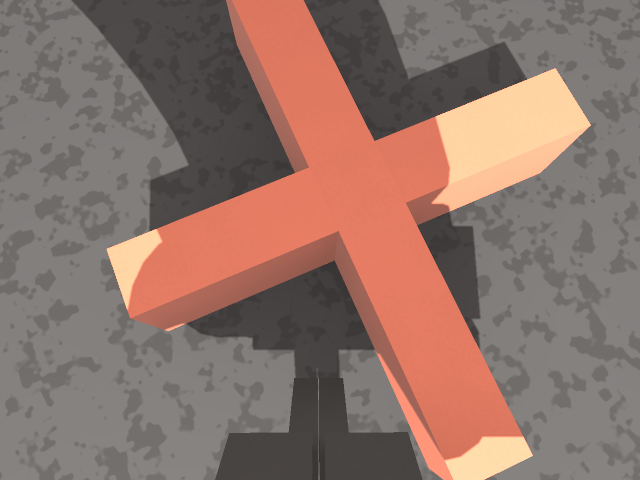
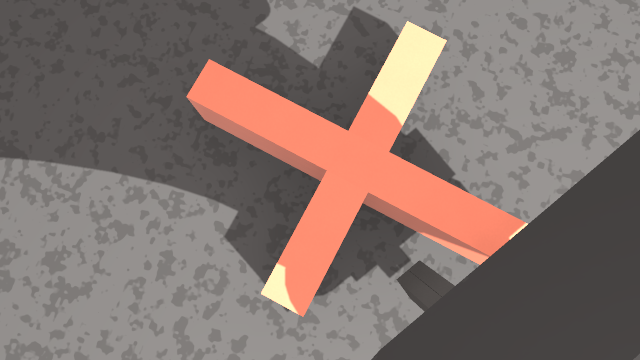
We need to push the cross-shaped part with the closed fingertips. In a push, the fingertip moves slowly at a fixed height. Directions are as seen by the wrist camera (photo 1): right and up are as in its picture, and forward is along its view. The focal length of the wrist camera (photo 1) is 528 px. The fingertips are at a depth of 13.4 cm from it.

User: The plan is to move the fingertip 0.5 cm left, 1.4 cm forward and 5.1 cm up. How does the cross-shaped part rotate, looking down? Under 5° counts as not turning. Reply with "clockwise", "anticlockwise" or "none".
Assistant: clockwise

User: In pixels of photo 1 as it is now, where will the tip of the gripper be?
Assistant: [300, 197]

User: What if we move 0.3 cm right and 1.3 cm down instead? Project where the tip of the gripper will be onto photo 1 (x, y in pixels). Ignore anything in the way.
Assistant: [330, 446]
